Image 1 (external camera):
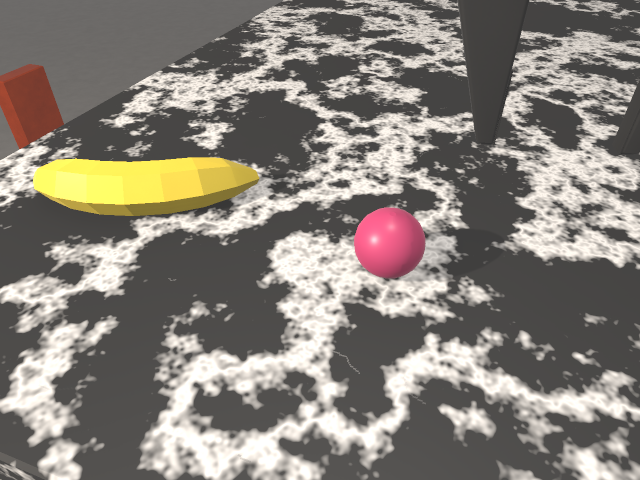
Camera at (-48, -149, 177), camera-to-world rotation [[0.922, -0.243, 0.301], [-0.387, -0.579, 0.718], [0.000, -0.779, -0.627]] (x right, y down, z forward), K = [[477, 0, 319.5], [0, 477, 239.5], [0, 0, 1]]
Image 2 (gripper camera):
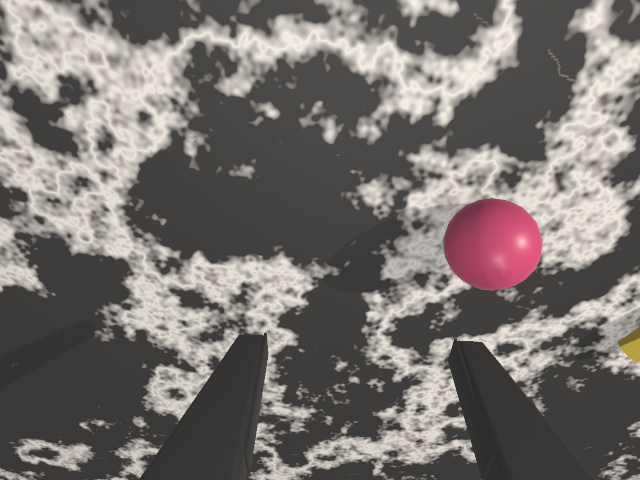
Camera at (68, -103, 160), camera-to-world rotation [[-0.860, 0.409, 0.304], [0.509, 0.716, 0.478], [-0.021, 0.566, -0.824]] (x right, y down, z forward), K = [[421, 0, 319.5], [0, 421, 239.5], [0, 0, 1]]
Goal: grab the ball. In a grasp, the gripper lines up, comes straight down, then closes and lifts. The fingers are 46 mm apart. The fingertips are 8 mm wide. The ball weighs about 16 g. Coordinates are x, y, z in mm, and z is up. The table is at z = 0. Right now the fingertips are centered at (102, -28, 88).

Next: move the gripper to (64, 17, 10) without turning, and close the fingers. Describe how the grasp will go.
It's held firmly, and lifts cleanly.
